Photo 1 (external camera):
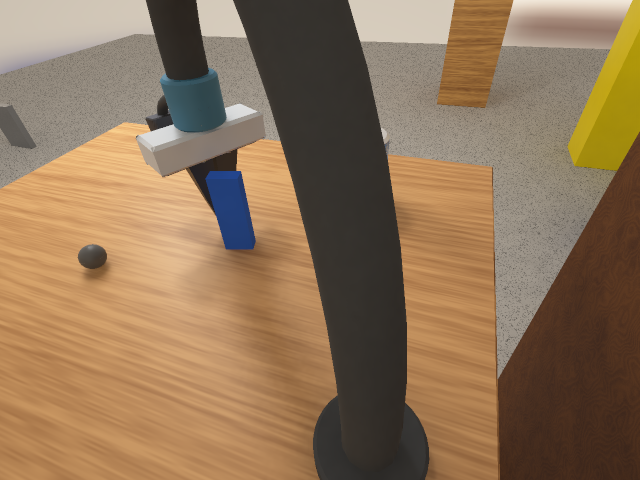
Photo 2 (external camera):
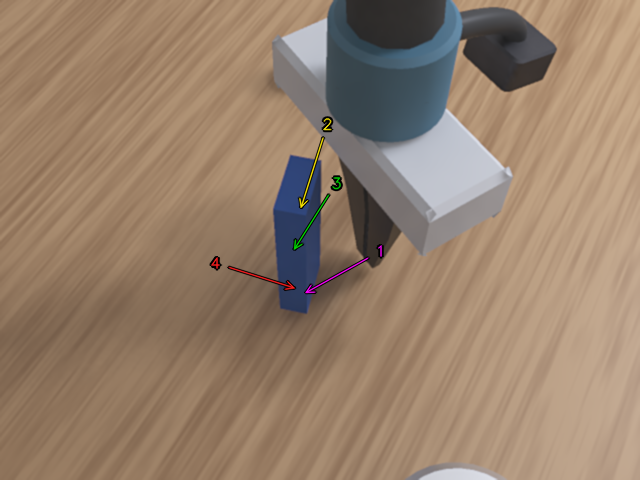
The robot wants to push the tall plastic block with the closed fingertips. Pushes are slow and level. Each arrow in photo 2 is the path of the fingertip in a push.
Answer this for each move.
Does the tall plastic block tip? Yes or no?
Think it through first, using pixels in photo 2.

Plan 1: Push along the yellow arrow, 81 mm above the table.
Center of mass: [299, 240]
Path: [323, 137] to [301, 207]
The push is 81 mm up, and the edge of the base is 19 mm past the center of mass.
Tipping takes table friction over about 0.2, and most tables have more.
Answer: Yes
